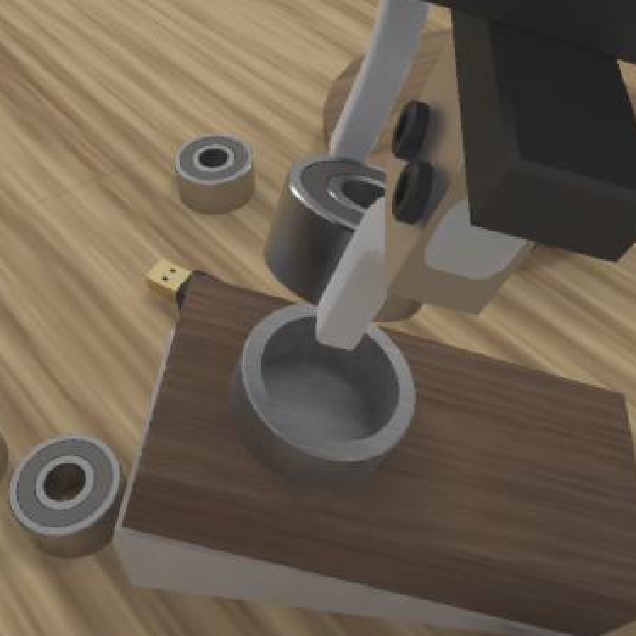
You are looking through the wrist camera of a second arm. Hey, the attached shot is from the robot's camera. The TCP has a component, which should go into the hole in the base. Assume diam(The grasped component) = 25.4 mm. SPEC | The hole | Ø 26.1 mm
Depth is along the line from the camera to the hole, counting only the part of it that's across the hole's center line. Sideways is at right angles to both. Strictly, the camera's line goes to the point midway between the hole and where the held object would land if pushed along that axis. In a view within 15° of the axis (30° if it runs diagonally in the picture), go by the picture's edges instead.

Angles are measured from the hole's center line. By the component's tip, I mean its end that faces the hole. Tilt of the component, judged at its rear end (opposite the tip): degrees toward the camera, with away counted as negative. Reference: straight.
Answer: -17°
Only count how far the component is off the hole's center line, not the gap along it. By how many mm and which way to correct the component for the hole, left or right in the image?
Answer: 7 mm right
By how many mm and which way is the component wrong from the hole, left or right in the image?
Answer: 7 mm left
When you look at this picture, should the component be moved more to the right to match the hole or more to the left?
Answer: right
